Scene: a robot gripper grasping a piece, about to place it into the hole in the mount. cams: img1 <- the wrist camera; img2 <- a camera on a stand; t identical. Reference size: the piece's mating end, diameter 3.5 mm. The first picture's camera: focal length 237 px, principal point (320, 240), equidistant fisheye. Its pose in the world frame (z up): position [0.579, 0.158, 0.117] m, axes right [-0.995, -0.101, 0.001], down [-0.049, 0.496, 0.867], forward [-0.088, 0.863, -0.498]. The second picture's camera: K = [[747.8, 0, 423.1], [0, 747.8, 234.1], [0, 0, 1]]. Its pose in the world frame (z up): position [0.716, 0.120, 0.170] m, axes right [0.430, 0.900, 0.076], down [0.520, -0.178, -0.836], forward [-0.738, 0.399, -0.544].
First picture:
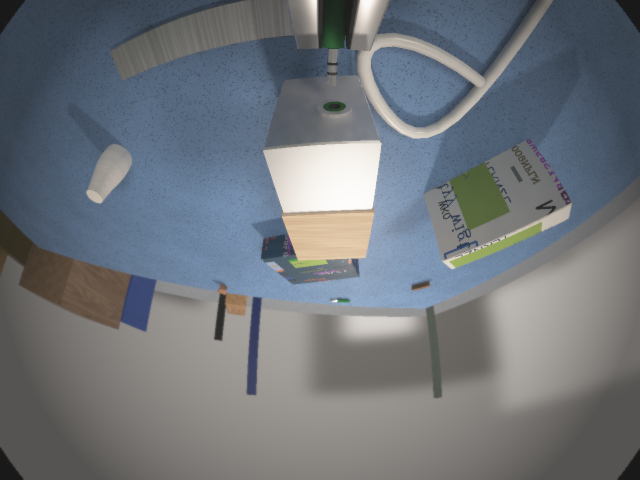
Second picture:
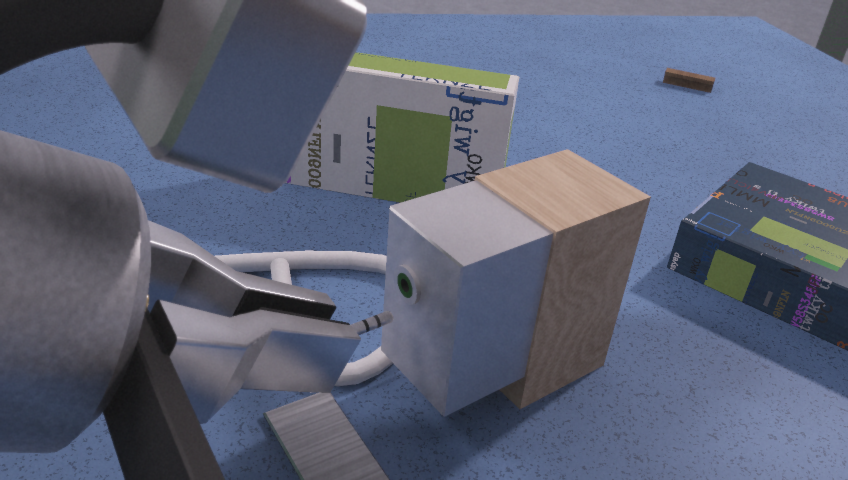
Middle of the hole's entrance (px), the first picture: (334, 106)
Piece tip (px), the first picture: (331, 85)
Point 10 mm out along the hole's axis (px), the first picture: (333, 78)
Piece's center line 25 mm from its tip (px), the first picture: (333, 15)
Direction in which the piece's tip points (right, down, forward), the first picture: [-0.01, 0.57, 0.82]
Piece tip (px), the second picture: (391, 315)
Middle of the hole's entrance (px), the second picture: (404, 285)
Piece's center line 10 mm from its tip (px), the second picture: (359, 328)
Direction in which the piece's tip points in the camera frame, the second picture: [0.86, -0.29, 0.42]
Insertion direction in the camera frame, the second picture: [0.81, -0.27, 0.52]
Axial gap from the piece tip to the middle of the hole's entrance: 4.1 mm
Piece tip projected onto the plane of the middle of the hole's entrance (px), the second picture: (403, 311)
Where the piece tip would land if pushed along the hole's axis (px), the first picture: (332, 95)
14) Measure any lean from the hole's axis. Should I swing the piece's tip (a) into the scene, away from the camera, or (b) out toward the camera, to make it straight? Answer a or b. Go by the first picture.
a
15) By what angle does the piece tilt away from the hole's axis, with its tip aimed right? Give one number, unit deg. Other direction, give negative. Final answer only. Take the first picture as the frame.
-5
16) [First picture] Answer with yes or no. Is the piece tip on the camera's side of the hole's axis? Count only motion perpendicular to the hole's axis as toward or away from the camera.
No
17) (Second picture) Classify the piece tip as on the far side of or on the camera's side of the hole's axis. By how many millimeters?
Far side, 5.9 mm
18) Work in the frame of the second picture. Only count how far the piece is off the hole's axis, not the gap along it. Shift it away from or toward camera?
Toward
